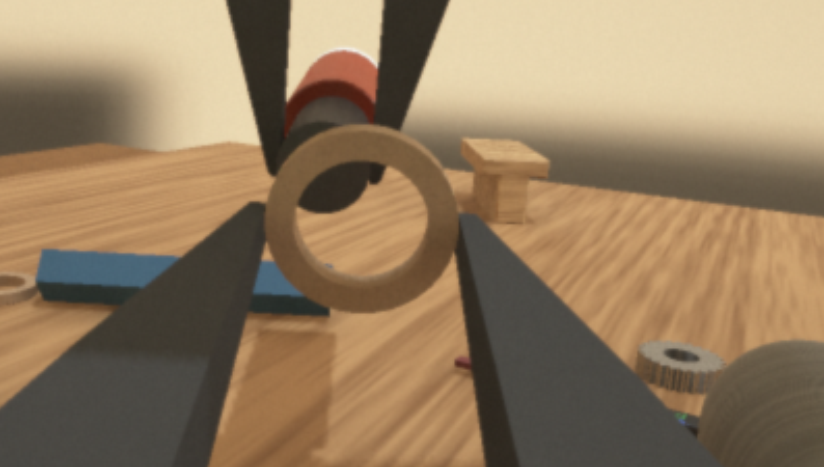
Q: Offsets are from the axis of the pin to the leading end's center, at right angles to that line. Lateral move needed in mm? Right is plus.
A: -8.6 mm
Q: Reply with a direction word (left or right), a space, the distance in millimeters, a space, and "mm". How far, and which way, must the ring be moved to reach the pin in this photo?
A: left 8.6 mm
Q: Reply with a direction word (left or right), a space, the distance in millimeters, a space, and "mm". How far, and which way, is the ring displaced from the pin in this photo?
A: right 8.6 mm
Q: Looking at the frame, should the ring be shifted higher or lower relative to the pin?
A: Lower
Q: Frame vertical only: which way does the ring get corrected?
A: Toward the bottom
